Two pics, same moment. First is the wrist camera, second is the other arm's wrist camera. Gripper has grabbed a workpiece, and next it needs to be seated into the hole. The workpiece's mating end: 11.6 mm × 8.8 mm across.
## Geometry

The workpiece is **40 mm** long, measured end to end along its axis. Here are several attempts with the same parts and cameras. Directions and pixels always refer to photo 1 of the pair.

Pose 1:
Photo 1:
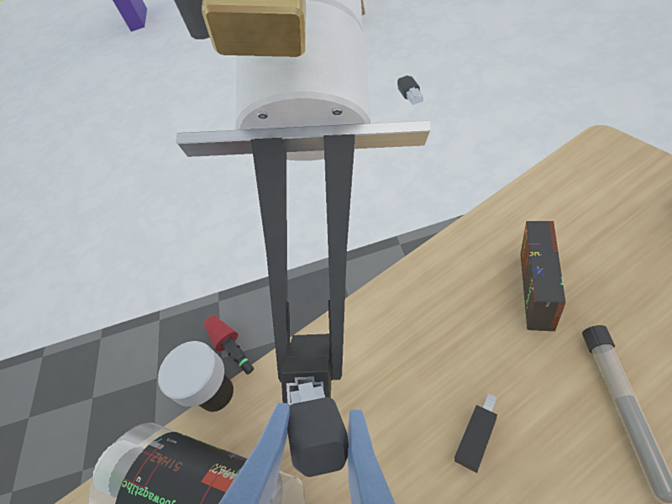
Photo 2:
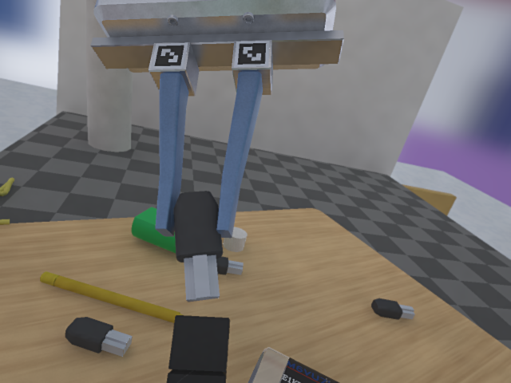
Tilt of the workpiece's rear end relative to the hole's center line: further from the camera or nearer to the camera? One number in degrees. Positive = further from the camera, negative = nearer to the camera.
-2.6

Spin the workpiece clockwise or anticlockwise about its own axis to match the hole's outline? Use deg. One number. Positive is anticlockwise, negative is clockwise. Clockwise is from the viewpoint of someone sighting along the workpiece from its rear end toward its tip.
-4.3

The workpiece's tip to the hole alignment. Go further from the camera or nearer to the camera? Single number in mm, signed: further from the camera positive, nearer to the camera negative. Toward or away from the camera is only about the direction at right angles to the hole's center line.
+1.5
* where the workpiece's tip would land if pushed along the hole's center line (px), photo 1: (308, 390)

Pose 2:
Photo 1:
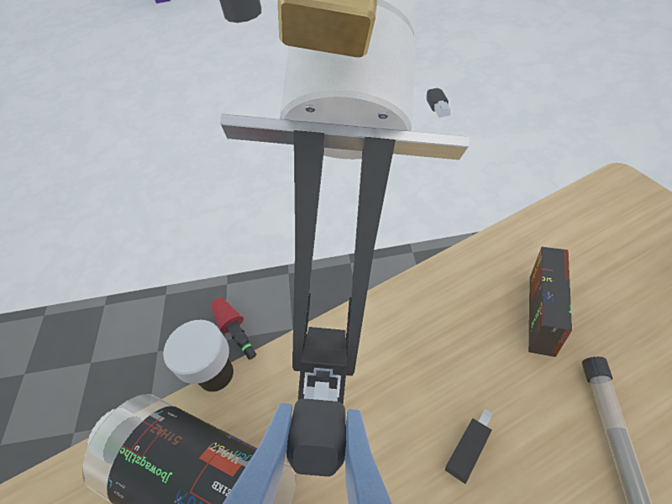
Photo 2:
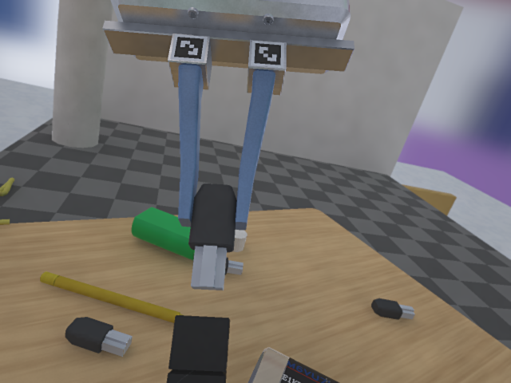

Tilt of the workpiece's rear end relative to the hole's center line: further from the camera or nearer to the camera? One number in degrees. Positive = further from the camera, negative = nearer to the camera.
0.0

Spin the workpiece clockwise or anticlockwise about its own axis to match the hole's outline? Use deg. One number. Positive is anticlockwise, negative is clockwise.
0.0

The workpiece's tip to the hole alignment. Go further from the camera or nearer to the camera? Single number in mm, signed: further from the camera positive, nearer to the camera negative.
0.0
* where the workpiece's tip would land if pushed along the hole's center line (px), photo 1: (322, 384)

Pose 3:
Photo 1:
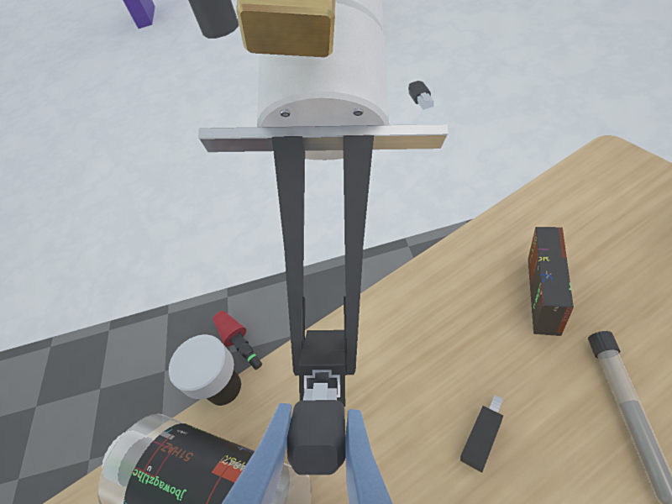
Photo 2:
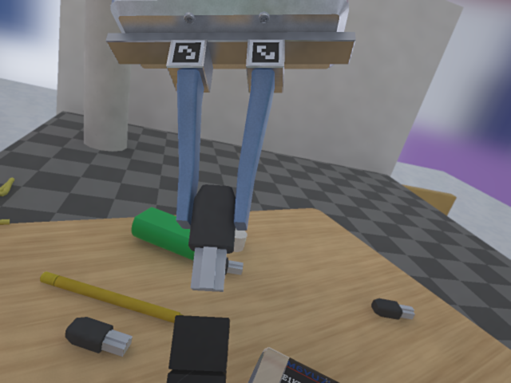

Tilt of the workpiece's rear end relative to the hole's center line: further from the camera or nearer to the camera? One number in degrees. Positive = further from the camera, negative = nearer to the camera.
-0.4

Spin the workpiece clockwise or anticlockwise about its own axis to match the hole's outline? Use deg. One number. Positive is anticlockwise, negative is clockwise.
0.0

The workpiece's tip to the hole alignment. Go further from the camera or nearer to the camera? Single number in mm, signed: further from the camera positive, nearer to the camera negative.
0.0
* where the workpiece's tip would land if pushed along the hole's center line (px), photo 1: (322, 386)
